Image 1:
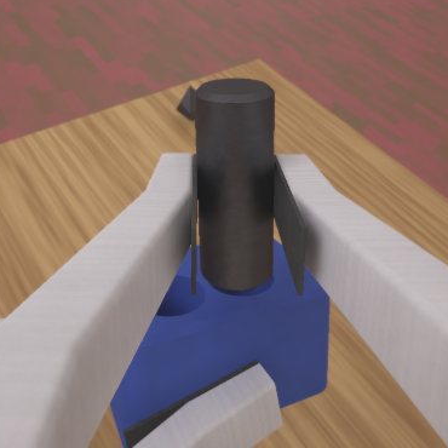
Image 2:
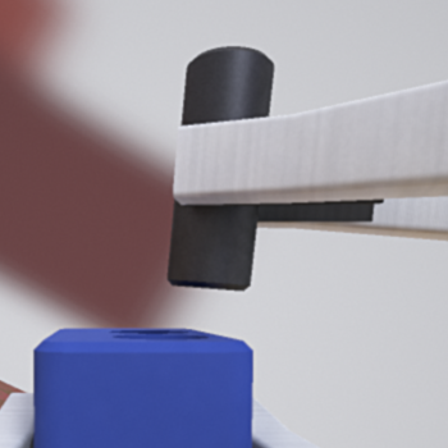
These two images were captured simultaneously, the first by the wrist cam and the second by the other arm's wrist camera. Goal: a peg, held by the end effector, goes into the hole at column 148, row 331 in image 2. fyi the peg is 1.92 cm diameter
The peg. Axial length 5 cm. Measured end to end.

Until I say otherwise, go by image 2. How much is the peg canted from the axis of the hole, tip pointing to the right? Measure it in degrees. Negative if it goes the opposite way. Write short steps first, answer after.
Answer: Tip at (207, 288)
50 mm back along its center line: (230, 64)
If it were straight, that would be at (210, 69)
The difference has a component of 19.3 px to the right
At about 4.56 px/mm, that's 19.3 / 4.56 = 4.2 mm
Its tail end leans asin(4.2 / 50) = 5° that way, so its tip points to the left
Answer: -5
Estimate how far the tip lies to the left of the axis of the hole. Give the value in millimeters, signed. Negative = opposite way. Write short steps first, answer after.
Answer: Tip at (207, 288), hole at (148, 331)
Gap along the axis ≈ 10.5 mm
Pushed straight in, it lands at (206, 333)
Its miss has a component of 58.2 px to the right
Scale that way ≈ 4.17 px/mm
Offset = 58.2 / 4.17 = 14.0 mm
Answer: -14.0
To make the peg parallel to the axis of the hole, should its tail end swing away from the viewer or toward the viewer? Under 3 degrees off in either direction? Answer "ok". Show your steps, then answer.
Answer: Tip at (207, 288)
50 mm back along its center line: (230, 64)
If it were straight, that would be at (210, 69)
The difference has a component of 4.0 px toward the viewer
At about 2.08 px/mm, that's 4.0 / 2.08 = 1.9 mm
Its tail end leans asin(1.9 / 50) = 2° that way, so its tip points away from the viewer
Answer: ok
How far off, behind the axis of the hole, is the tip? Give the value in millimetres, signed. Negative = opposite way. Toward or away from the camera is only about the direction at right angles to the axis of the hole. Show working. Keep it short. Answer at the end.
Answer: Image 2: tip at (207, 288), hole at (148, 331)
Image 1: tip at (236, 271), hole at (240, 276)
Let g be the gap along the axis, d the offset away from image 2's camera, and s the offset to the right in image 2
s ≈ 13.9 mm
In image 2 it looks 10.2 mm out along the axis: 1.0 g + 0.05 d = 10.2
In image 1 it looks -1.0 mm across the axis (right is positive): 0.95 d + 0.32 s = -1.0
Solving: g = 10.5 mm, d = -5.7 mm
Answer: -5.7
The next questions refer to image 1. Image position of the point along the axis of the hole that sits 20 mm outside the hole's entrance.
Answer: (240, 213)
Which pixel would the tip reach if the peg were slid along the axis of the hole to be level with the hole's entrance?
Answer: (236, 307)
